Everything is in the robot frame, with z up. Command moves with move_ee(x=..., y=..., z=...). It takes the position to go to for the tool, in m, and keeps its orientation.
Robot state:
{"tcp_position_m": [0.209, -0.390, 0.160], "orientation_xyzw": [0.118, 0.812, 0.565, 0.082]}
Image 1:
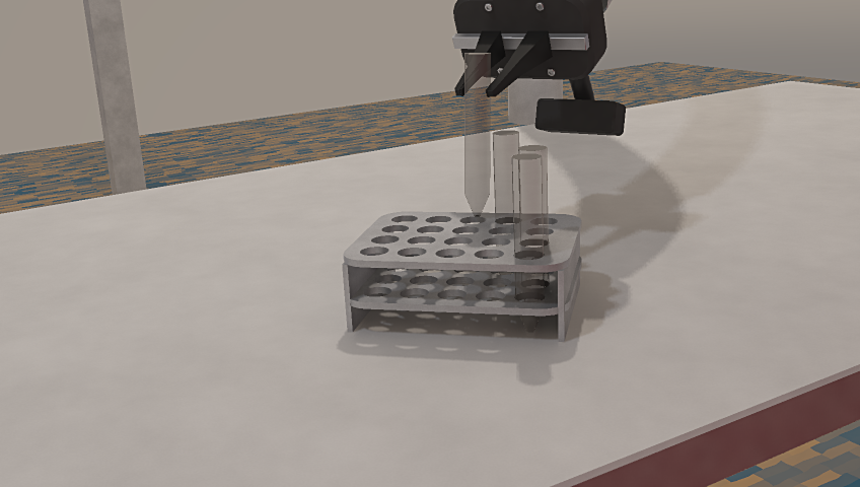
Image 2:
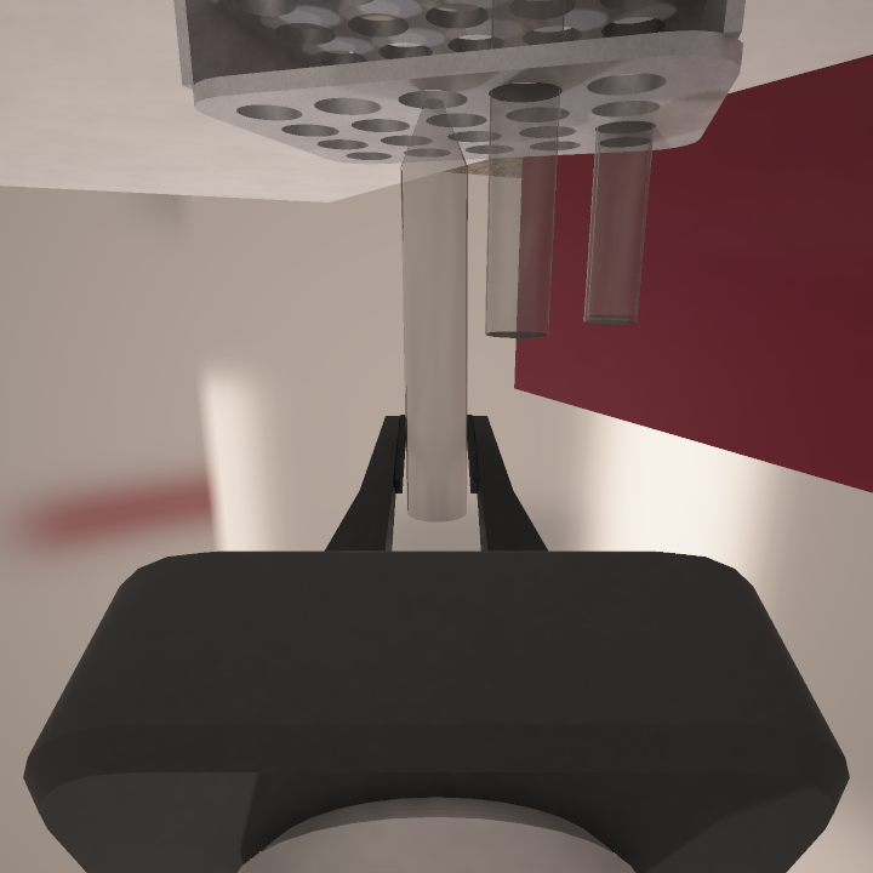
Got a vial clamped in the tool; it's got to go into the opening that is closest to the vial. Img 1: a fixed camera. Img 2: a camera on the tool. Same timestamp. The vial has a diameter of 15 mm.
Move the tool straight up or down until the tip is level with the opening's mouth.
move_ee(x=0.209, y=-0.390, z=0.159)
